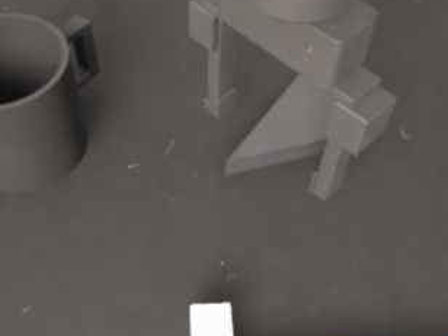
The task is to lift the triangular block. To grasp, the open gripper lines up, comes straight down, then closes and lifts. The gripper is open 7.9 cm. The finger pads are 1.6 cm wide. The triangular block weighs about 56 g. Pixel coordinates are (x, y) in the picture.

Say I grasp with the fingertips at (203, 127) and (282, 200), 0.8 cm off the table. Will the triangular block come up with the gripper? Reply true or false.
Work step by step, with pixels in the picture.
Way in: clear.
The fingers overlap it by 0.8 cm from their tips.
Width at the pads: 1.3 cm
Once gripped, the pads press on it about 20° from head-on.
Weight: about 56 g
Center of mass: (303, 123), 5.7 cm horizontally from the middle of where it's gripped
The pads can hold that.
Answer: true
